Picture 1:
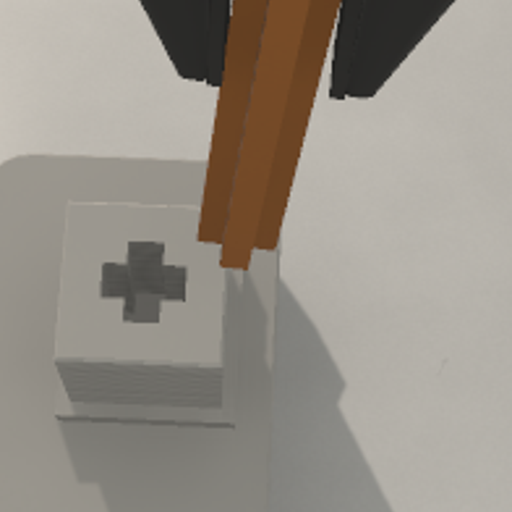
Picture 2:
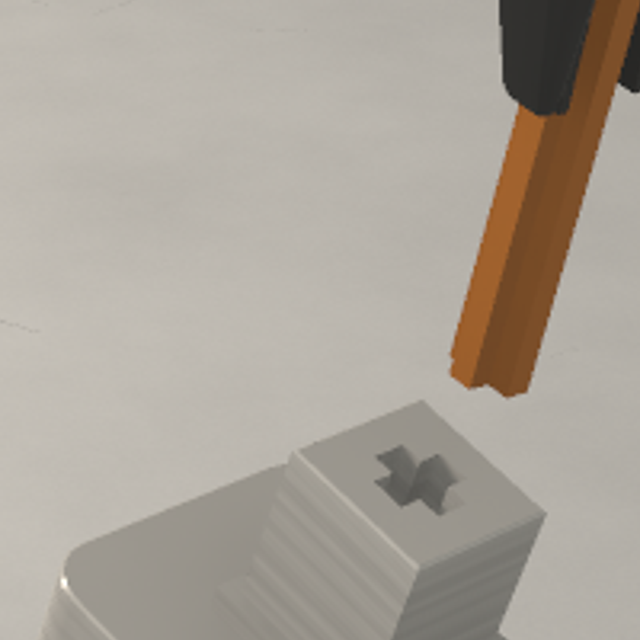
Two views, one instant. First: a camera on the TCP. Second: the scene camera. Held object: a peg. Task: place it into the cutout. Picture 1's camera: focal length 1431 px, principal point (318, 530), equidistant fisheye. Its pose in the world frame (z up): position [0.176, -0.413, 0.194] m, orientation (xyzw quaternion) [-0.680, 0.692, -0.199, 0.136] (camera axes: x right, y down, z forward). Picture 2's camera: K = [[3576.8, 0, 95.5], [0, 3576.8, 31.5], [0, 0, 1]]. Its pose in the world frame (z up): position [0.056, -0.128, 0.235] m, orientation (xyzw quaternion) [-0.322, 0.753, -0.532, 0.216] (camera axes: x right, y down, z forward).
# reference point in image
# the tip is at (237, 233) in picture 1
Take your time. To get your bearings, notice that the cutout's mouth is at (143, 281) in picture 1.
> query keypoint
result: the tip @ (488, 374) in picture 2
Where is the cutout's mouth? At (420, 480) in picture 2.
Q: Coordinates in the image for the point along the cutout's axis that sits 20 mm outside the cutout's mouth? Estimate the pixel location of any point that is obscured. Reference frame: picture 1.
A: (136, 225)
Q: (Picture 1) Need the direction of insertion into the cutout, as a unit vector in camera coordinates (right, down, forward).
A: [-0.08, 0.14, 0.99]
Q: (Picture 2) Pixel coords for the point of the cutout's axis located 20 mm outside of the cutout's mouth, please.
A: (472, 345)
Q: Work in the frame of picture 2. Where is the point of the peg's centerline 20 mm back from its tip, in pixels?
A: (531, 221)
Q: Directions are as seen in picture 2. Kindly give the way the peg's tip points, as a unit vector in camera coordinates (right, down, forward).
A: [-0.19, 0.88, 0.43]
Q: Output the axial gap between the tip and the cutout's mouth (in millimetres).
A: 8.6
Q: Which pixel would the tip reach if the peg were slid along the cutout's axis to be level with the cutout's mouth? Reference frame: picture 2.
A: (466, 430)
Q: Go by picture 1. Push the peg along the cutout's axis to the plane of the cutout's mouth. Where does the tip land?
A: (235, 257)
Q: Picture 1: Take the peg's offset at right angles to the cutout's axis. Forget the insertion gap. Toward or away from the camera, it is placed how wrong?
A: Too far away from the camera
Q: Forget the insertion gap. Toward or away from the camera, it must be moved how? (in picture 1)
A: Toward the camera
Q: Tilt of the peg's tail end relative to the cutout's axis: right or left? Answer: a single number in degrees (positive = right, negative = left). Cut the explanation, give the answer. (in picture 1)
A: 4
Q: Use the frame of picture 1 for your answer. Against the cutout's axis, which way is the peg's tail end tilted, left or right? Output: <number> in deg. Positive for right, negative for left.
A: 4
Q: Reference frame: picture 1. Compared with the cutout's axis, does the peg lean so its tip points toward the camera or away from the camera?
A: toward
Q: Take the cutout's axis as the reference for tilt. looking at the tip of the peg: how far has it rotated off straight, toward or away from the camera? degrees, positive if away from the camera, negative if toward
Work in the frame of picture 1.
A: -8°
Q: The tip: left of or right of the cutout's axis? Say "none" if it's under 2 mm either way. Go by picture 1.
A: right
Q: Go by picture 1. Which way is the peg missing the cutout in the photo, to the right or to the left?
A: It's missing it to the right.
